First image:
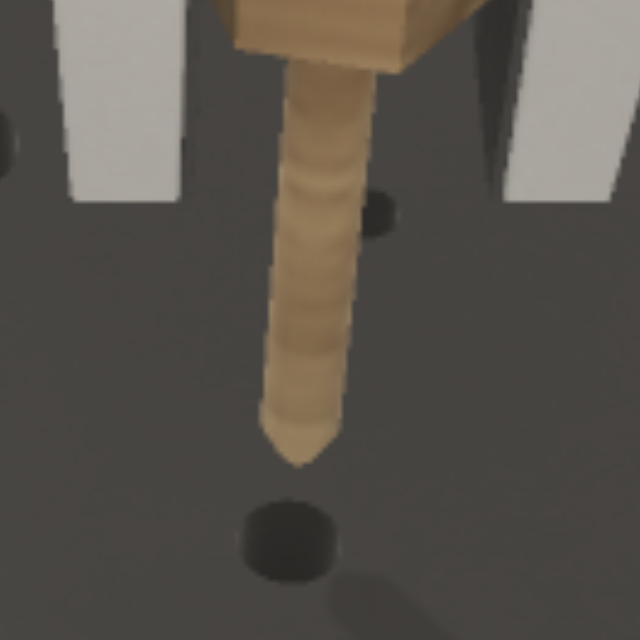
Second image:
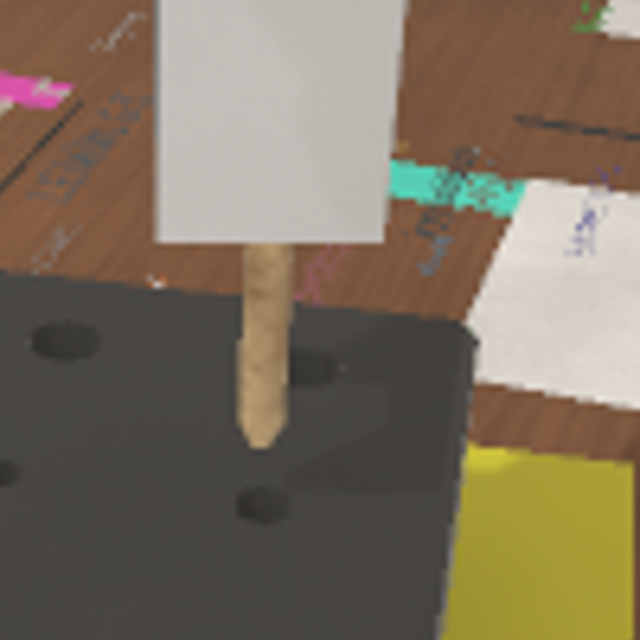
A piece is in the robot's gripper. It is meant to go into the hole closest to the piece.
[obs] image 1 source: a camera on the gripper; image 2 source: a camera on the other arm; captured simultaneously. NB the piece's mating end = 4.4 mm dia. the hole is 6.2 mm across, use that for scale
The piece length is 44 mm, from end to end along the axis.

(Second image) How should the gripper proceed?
It's lined up and straight, so push it straight in.
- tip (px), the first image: [298, 451]
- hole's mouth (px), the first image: [289, 541]
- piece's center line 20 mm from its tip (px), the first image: [320, 199]
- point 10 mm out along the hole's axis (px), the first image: [300, 429]
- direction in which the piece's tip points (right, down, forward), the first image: [0.00, 0.56, 0.83]
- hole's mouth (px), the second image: [263, 505]
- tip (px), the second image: [260, 442]
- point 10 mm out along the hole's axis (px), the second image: [267, 421]
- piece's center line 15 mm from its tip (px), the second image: [266, 309]
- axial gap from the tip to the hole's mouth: 7.5 mm
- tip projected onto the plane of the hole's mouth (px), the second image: [258, 505]
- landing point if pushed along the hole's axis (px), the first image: [289, 534]
